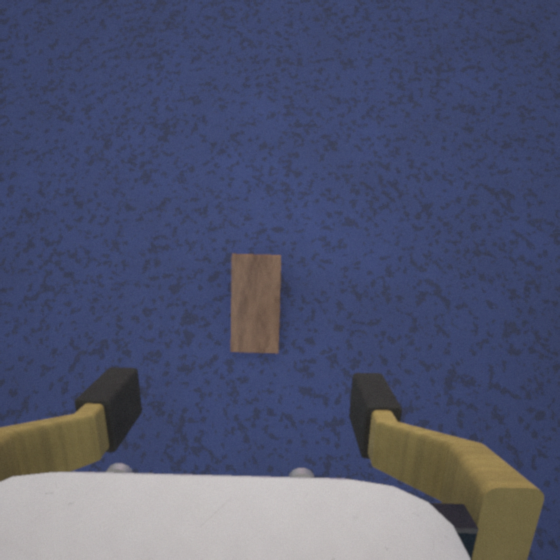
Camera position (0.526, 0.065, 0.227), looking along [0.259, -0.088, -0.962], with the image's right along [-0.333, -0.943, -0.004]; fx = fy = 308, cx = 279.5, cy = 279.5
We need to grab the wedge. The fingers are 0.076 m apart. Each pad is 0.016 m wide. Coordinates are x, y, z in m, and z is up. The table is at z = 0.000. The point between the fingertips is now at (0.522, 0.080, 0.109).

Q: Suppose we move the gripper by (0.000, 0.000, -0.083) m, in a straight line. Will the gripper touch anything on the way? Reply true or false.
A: false
